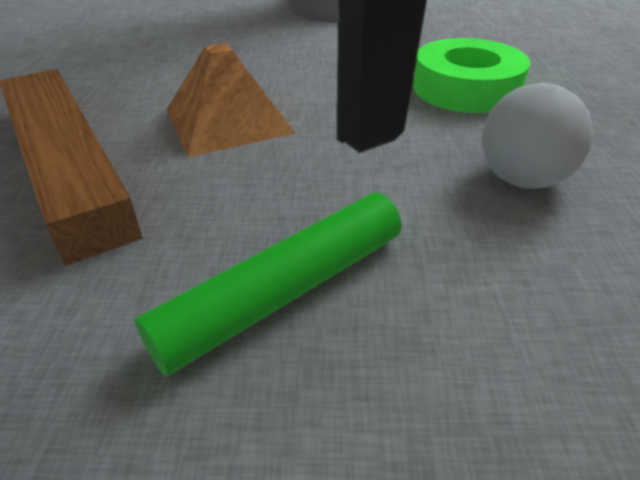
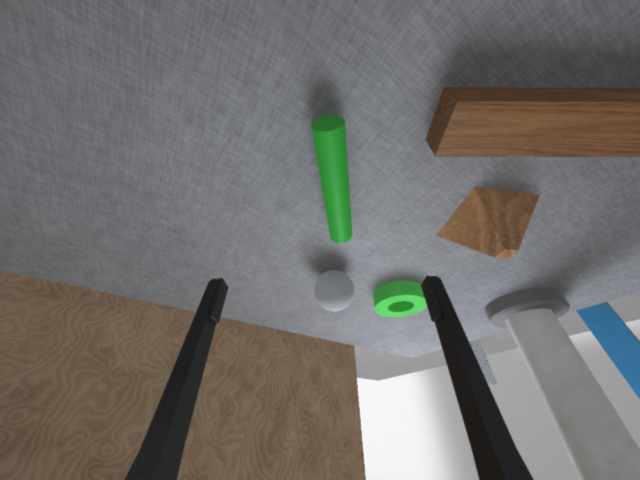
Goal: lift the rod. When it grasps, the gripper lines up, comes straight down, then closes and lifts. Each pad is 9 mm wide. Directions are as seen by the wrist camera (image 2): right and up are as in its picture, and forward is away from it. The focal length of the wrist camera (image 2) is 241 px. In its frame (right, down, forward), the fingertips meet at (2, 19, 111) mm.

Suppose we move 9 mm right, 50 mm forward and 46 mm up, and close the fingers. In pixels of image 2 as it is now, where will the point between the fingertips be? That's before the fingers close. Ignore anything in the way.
(336, 199)

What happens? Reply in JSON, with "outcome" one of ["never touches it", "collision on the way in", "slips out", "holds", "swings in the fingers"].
{"outcome": "never touches it"}
